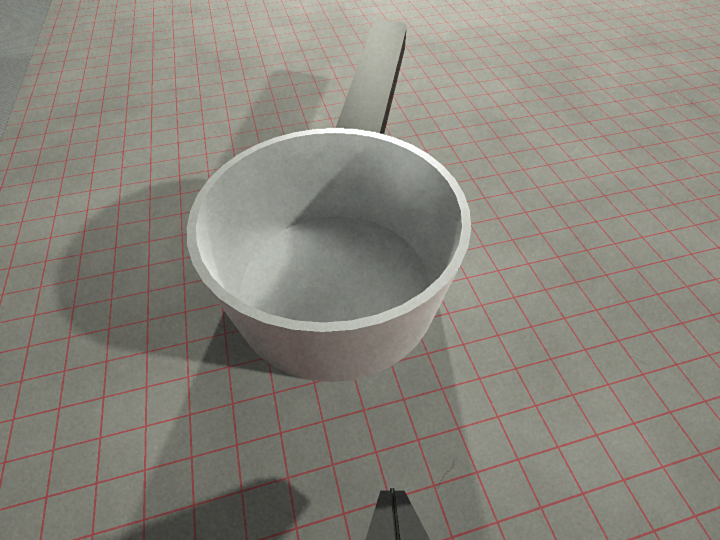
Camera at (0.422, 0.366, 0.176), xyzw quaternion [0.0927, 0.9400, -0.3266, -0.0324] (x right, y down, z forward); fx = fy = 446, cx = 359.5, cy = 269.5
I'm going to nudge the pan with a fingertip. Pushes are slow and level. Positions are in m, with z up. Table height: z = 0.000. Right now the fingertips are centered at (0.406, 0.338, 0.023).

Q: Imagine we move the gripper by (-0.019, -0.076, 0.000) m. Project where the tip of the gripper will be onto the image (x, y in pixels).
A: (392, 293)

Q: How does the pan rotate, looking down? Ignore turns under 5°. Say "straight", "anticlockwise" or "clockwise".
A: anticlockwise
